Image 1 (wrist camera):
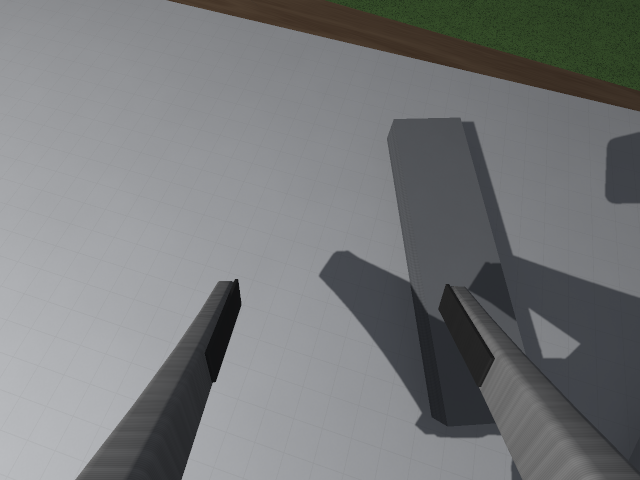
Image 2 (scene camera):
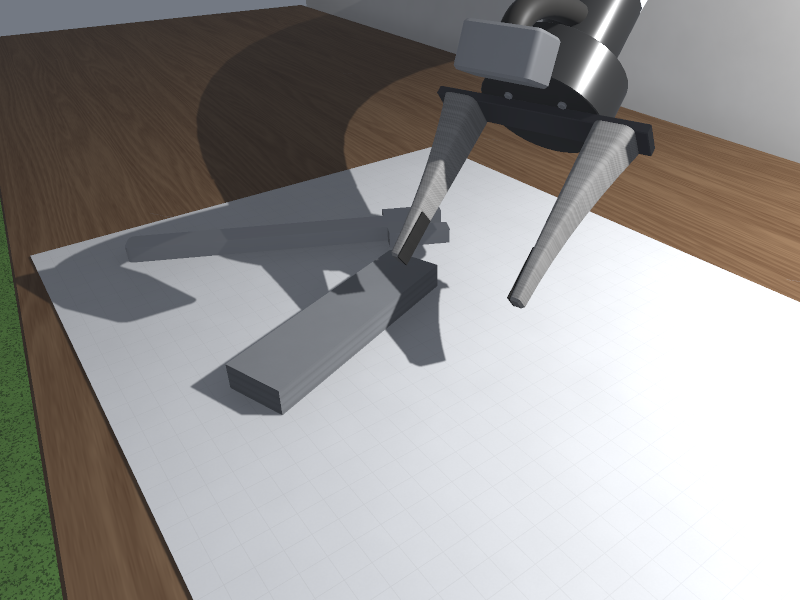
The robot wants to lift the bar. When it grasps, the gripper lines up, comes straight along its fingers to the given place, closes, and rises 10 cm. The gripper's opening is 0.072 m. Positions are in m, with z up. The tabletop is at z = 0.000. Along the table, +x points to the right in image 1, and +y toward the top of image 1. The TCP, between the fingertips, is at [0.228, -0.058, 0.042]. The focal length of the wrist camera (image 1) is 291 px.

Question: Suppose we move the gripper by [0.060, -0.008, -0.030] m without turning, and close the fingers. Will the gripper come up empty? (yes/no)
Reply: no

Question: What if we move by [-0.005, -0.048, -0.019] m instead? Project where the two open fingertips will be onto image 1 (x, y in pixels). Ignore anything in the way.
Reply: [225, 434] and [425, 437]

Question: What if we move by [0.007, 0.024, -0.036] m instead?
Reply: [275, 256] and [418, 259]

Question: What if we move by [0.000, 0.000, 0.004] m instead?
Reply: [237, 289] and [446, 294]

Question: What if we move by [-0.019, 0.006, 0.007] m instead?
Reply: [182, 270] and [393, 275]

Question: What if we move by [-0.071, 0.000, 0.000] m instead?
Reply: [35, 291] and [242, 295]

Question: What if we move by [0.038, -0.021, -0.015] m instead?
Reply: [345, 354] and [531, 357]

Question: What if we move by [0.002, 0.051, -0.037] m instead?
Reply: [268, 208] and [403, 212]
